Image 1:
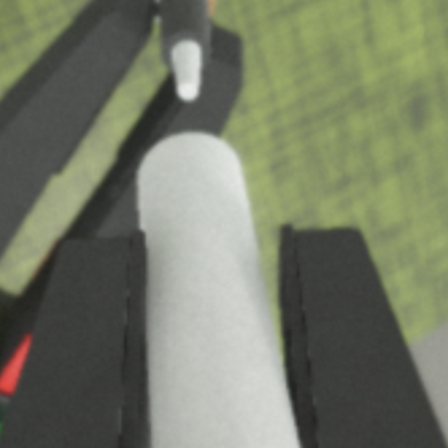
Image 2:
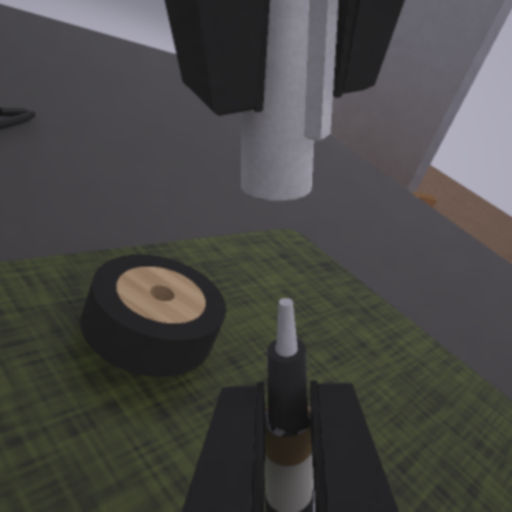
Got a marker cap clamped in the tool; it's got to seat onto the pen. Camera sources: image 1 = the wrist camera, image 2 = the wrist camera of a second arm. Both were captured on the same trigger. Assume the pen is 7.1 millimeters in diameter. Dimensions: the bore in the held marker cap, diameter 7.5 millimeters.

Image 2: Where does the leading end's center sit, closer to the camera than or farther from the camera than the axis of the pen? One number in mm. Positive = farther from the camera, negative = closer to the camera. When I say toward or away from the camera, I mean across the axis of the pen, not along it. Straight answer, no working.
1.0
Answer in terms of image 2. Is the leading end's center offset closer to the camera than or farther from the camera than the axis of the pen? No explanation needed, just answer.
farther
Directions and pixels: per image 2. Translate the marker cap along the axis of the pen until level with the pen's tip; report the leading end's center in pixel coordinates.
(279, 298)
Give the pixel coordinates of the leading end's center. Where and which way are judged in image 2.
(276, 188)
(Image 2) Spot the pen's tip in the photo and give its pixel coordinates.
(285, 301)
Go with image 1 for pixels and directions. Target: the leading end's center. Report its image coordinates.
(189, 175)
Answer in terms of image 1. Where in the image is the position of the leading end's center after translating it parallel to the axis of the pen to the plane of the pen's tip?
(184, 80)
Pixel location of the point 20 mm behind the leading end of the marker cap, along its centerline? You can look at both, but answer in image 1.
(208, 321)
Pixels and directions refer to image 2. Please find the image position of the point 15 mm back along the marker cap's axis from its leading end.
(278, 85)
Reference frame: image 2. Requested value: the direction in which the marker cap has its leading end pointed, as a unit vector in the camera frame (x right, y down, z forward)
[-0.04, 0.94, 0.34]
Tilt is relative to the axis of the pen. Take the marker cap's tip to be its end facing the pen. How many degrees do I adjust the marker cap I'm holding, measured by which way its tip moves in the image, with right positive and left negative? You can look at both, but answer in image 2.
2.5°
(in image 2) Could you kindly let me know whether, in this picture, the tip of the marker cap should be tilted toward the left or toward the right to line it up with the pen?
The tip should be tilted toward the right.
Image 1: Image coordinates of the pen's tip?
(188, 91)
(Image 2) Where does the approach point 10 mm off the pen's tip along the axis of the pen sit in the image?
(284, 245)
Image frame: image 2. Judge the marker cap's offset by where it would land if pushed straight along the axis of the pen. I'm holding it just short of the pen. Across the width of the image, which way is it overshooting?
To the left.
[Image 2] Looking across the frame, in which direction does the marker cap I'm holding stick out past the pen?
To the left.
